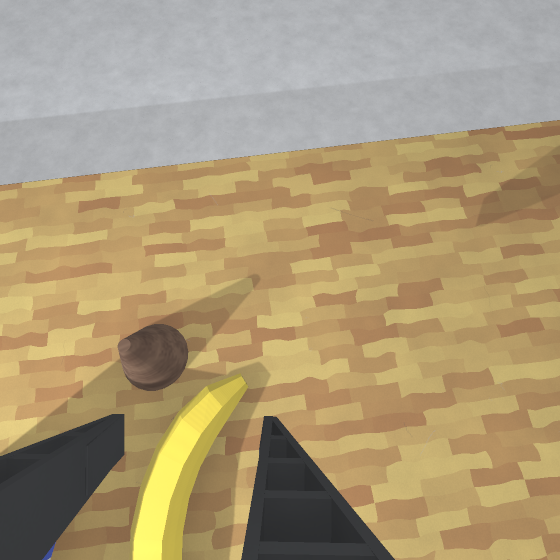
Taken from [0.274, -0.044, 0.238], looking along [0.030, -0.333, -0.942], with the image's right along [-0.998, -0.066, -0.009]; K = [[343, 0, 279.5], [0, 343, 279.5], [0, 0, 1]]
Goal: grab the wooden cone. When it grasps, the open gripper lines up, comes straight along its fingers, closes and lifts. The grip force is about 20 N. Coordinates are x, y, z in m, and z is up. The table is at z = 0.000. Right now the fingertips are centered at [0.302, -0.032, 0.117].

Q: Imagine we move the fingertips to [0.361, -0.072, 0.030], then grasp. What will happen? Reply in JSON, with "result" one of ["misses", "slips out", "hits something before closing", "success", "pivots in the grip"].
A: {"result": "success"}
